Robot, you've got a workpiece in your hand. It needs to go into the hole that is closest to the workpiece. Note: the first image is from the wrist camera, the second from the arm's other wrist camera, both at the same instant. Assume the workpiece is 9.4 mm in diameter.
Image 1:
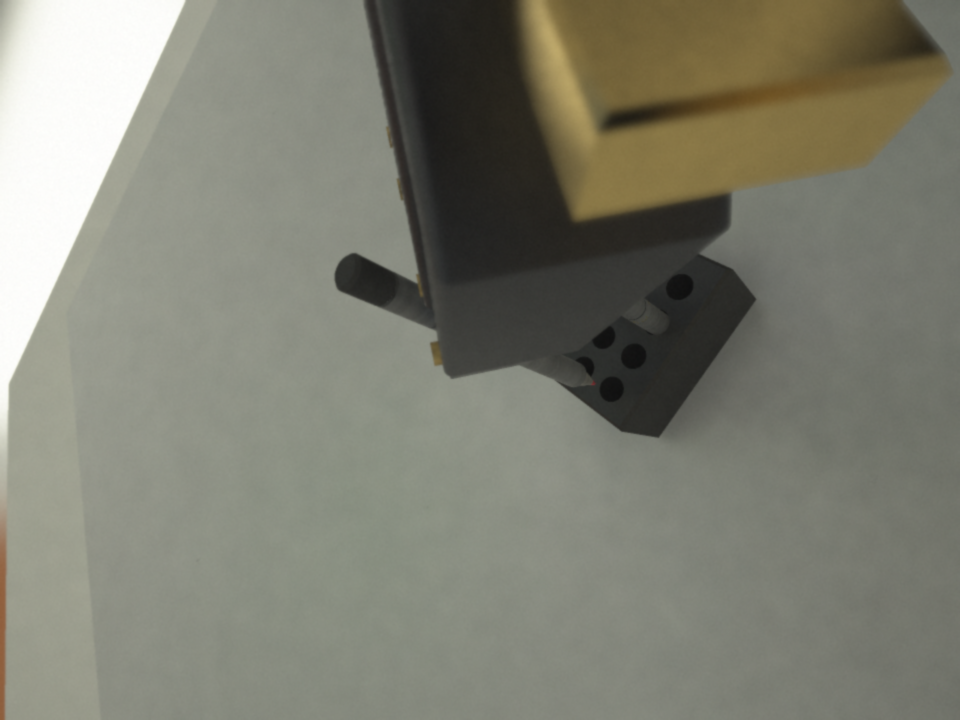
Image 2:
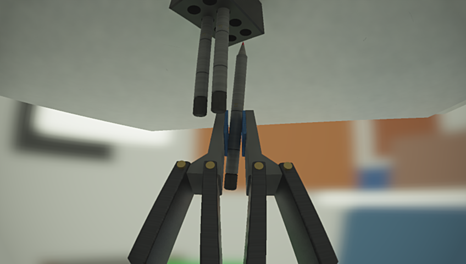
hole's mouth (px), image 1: (611, 389)
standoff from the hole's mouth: 0.91 cm
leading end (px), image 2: (243, 42)
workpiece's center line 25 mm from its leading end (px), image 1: (562, 369)
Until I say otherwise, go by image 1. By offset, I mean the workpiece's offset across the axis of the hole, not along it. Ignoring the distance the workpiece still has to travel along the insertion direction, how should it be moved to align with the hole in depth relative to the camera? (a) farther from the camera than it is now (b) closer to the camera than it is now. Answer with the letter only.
b
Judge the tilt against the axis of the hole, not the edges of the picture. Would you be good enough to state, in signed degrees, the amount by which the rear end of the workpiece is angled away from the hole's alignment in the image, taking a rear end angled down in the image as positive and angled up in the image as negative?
-4°
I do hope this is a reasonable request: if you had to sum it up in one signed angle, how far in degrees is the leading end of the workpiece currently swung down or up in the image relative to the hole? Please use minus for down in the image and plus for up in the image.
-4°
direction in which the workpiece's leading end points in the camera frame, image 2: [0.09, -0.98, 0.15]
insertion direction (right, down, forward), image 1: [0.61, 0.17, 0.77]
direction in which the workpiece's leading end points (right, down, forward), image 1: [0.62, 0.24, 0.74]
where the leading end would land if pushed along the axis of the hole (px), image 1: (604, 386)
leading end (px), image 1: (594, 383)
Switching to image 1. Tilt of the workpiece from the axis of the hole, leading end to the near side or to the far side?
near side
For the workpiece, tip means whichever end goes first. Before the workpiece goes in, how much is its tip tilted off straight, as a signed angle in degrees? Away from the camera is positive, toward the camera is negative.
-2°
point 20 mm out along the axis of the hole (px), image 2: (245, 50)
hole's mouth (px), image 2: (245, 32)
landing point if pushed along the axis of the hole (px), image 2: (243, 34)
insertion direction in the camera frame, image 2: [0.02, -0.99, 0.15]
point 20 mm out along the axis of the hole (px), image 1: (589, 382)
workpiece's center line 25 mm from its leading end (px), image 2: (241, 66)
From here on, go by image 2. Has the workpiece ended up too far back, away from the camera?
Yes
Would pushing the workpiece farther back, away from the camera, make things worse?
Yes
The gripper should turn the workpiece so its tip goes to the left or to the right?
So the tip goes to the left.
